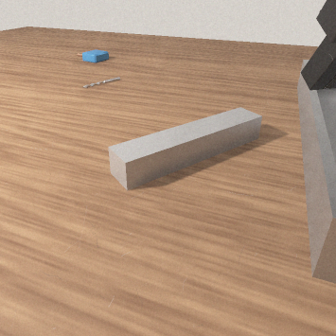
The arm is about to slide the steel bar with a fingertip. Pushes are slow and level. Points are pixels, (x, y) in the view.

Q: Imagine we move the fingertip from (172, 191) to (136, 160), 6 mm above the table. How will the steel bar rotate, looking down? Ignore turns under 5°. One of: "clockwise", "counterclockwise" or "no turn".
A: clockwise
